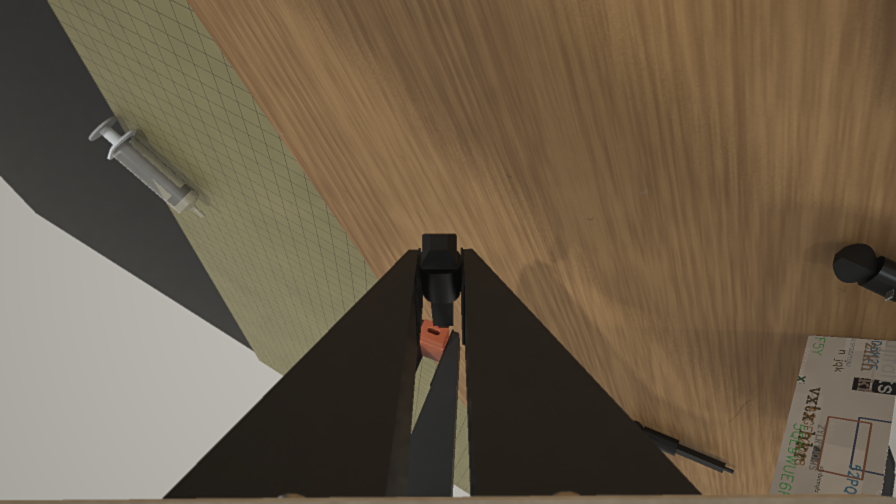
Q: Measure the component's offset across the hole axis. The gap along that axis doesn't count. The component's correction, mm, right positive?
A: -3.5 mm
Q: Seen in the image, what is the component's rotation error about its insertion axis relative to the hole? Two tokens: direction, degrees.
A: anticlockwise 22
